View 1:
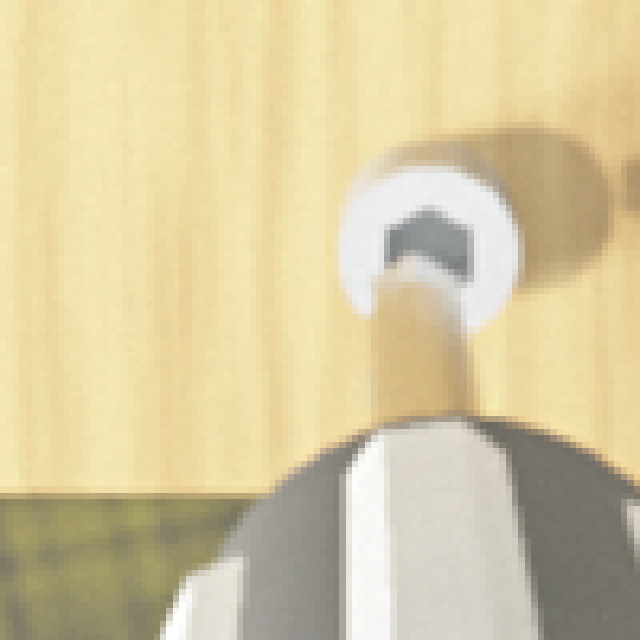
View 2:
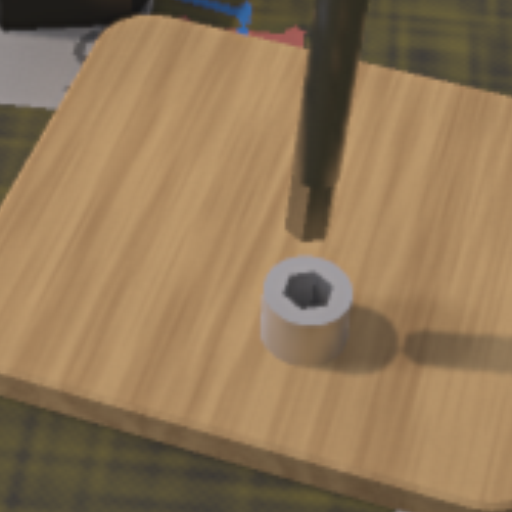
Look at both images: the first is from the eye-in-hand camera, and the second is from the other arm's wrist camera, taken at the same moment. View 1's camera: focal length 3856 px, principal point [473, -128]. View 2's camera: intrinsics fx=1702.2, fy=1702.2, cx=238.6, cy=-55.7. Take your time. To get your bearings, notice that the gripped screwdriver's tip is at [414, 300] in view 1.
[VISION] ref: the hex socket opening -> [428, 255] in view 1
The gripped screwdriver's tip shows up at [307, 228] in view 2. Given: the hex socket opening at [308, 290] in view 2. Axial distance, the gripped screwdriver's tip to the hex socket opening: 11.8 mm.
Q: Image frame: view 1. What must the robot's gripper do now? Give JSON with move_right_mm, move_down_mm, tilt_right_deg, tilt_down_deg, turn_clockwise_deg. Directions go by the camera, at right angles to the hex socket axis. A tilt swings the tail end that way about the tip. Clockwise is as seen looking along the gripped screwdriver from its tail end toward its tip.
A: {"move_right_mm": 0.9, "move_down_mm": 0.1, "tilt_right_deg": -1, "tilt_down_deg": 4, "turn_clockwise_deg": 0}
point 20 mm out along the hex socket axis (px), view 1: [428, 336]
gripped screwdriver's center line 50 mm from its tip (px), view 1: [434, 484]
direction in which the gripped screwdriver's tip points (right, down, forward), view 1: [-0.04, -0.08, 1.00]
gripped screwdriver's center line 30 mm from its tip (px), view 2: [334, 49]
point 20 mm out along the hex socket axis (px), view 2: [318, 187]
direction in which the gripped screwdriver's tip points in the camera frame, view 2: [-0.09, 0.82, 0.56]
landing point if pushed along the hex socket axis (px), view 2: [301, 288]
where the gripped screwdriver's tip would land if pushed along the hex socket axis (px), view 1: [415, 254]
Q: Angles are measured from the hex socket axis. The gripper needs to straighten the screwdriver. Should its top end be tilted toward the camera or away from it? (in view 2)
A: toward
